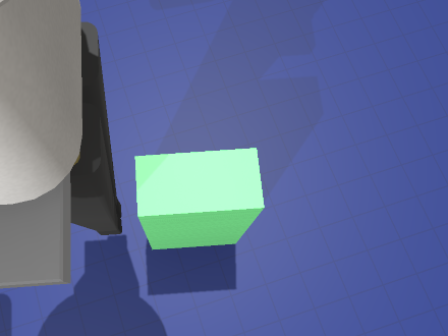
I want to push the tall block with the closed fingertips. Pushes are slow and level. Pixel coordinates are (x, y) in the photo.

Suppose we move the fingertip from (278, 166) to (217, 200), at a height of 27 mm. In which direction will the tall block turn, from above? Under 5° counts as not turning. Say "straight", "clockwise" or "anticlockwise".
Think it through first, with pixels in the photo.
In the photo, it goes mostly left.
The center of mass is at (194, 208). Projected to the push's height, it's at (193, 214).
The push's line passes through the center of mass.
Pushing left, through the center of mass, slides it with almost no turn.
Answer: straight
